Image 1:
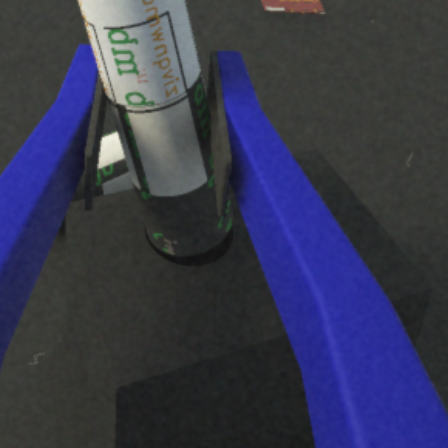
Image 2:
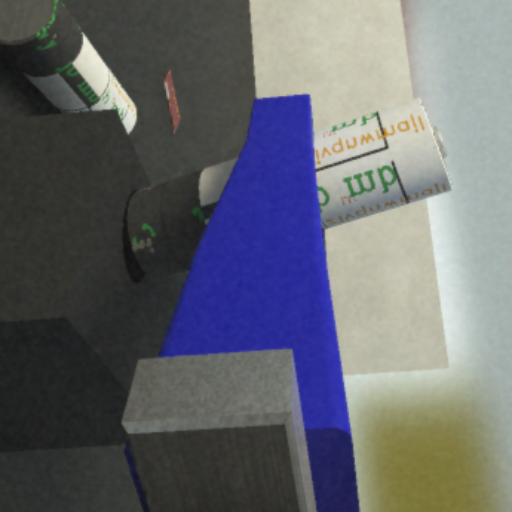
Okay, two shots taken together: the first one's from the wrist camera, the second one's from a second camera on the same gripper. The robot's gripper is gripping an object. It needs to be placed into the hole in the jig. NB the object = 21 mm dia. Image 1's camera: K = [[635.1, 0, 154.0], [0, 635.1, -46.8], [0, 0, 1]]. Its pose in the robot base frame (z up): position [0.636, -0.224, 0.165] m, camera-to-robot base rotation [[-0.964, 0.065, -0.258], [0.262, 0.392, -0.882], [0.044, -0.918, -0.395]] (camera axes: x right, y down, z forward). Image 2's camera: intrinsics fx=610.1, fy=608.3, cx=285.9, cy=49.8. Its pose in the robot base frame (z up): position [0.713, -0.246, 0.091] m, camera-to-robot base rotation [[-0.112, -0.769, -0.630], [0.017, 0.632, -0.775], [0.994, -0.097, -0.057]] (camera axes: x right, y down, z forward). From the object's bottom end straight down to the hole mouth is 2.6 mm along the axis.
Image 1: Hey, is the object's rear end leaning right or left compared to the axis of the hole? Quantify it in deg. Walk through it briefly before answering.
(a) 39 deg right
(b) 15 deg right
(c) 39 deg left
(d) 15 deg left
Tip at (189, 220)
50 mm back along its center line: (143, 43)
If it were straight, that would be at (205, 39)
The difference has a component of 61.5 px left
At about 4.79 px/mm, that's 61.5 / 4.79 = 12.8 mm
Its rear end leans asin(12.8 / 50) = 15° that way, so its tip points right
Final answer: d
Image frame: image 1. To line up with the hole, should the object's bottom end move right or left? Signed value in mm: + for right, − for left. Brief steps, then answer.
Tip at (189, 220), hole at (188, 228)
Gap along the axis ≈ 2.6 mm
Pushed straight in, it lands at (189, 228)
Its miss has a component of 0.2 px right
Scale that way ≈ 4.17 px/mm
Offset = 0.2 / 4.17 = 0.0 mm
Final answer: 0.0
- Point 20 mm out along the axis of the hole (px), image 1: (194, 163)
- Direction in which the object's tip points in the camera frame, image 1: [0.21, 0.90, 0.38]
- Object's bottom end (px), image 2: (148, 234)
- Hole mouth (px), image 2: (137, 235)
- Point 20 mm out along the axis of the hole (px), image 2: (221, 228)
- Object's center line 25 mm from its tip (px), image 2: (246, 203)
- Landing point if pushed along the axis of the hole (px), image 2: (138, 235)
